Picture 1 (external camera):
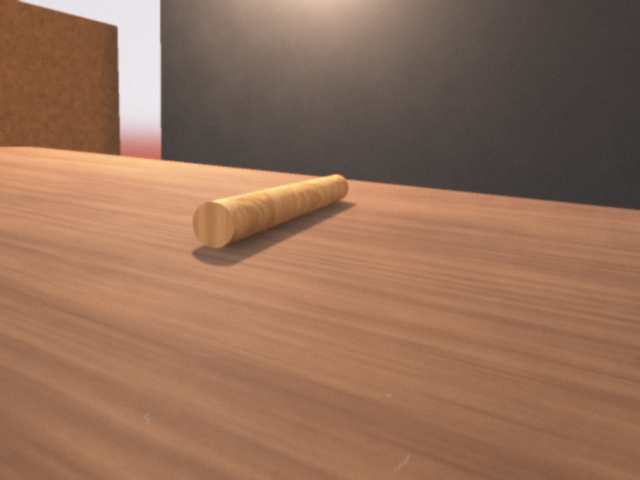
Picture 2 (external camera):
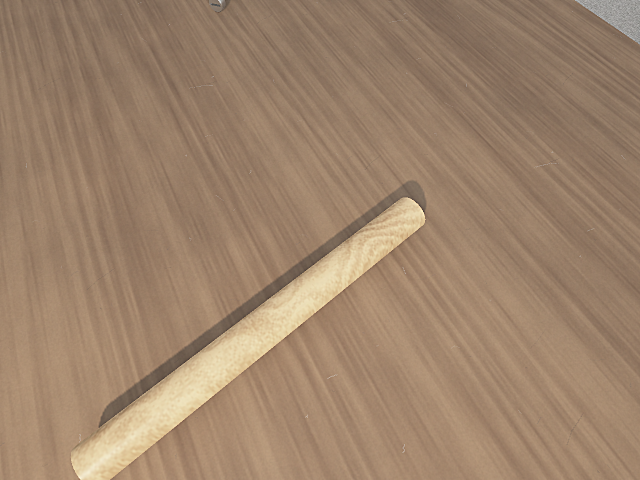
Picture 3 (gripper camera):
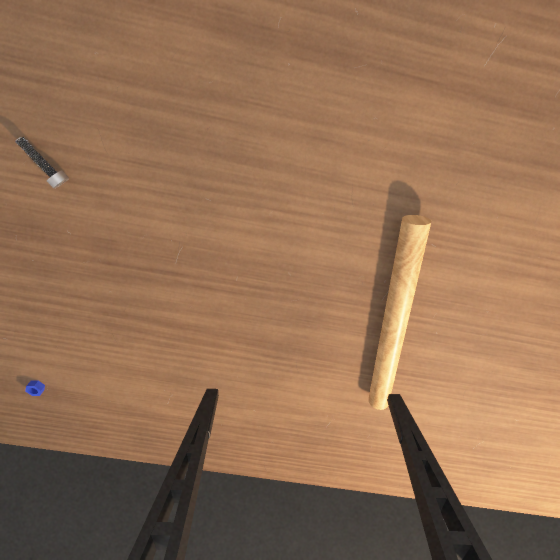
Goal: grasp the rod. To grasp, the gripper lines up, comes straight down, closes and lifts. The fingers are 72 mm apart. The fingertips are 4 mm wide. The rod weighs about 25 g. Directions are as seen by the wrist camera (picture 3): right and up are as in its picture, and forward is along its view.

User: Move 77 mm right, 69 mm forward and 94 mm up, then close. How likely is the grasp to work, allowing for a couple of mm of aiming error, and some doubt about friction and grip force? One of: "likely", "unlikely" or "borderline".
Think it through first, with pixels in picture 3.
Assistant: Open fingertips: (361, 206) and (477, 209)
Their height above the table: 9 mm
Way in: clear.
Between the pads: nothing. They close 5 mm to the side of it.
Answer: unlikely

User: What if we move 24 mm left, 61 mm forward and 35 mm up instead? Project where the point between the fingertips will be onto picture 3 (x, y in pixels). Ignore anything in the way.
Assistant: (256, 303)

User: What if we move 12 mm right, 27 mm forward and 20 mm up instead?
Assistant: (324, 336)
